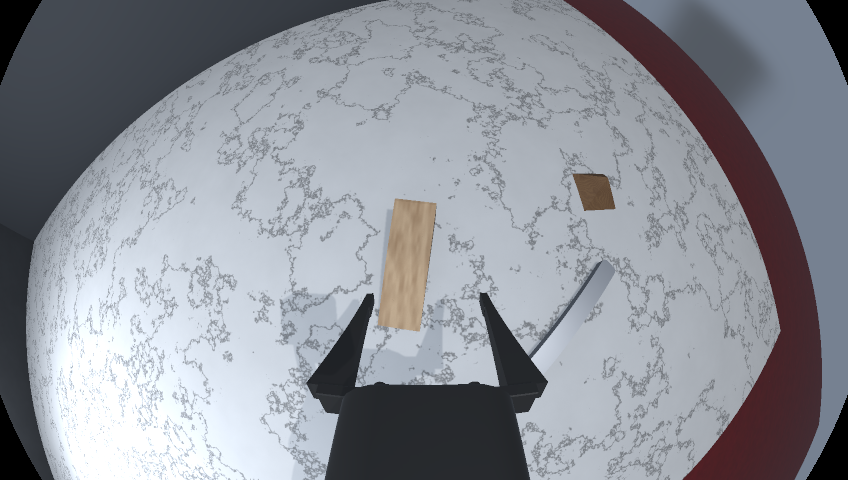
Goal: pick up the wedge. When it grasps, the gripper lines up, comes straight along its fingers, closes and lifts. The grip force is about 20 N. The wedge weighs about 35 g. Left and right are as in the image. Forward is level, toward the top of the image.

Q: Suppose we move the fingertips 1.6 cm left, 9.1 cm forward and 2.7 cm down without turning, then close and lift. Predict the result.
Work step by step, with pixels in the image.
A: Open fingertips: (367, 189) and (447, 188)
Their height above the table: 4.0 cm
Way in: clear.
Between the pads: nothing. They close 1.5 cm to the side of it.
Answer: The fingers miss it, and close on air.
